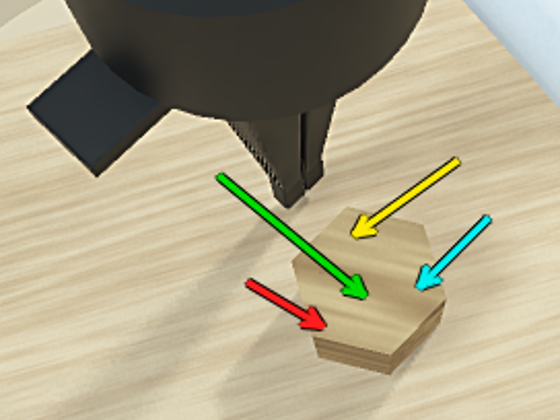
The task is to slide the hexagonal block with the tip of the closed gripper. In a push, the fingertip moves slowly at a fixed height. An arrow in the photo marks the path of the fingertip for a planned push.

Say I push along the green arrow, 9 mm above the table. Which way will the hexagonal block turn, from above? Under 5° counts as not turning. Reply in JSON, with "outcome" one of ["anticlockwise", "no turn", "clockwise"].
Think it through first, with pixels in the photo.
The push goes from (220, 176) to (363, 294).
In the photo, it goes mostly right.
The center of mass is at (368, 293). Projected to the push's height, it's at (369, 299).
The push's line passes through the center of mass.
Pushing right, through the center of mass, slides it with almost no turn.
Answer: {"outcome": "no turn"}
